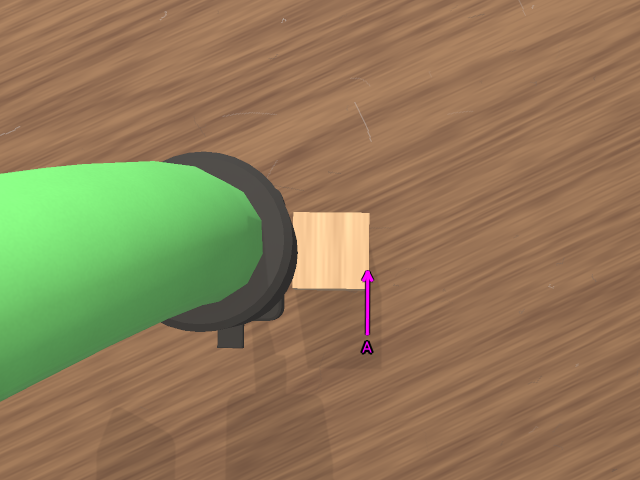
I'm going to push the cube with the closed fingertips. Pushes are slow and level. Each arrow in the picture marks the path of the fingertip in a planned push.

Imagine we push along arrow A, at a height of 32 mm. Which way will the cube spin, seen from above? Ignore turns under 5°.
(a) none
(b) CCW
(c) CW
b
